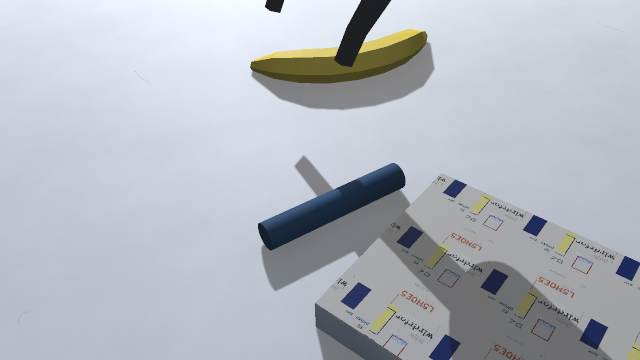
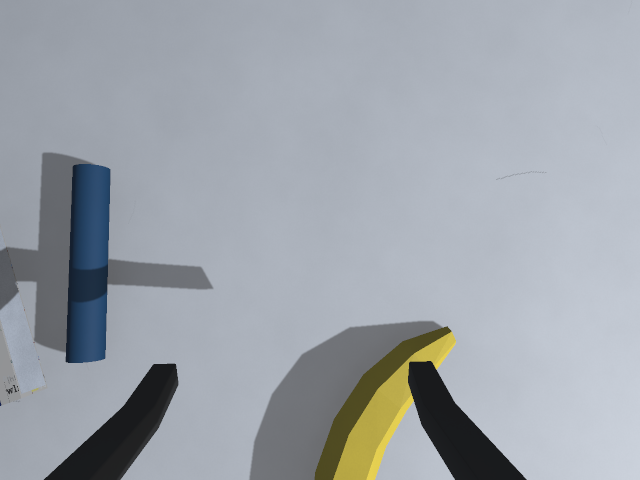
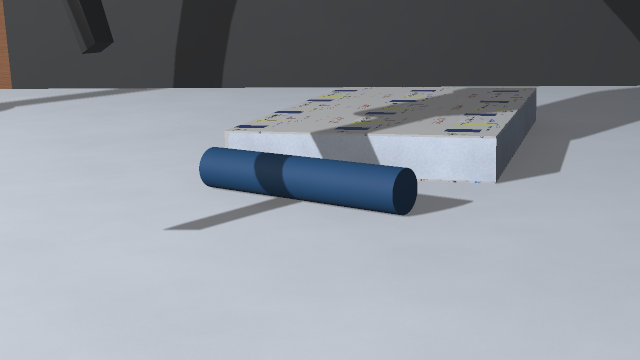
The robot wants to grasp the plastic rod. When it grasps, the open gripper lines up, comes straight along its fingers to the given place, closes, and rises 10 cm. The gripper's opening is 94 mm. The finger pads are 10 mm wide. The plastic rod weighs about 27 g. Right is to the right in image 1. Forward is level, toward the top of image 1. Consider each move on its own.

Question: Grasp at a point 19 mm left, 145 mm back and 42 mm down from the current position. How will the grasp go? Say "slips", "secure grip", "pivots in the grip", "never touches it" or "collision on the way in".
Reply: never touches it

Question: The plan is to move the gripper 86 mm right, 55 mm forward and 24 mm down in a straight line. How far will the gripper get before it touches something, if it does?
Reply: All the way

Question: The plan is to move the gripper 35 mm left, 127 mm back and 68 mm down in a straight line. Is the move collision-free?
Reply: No
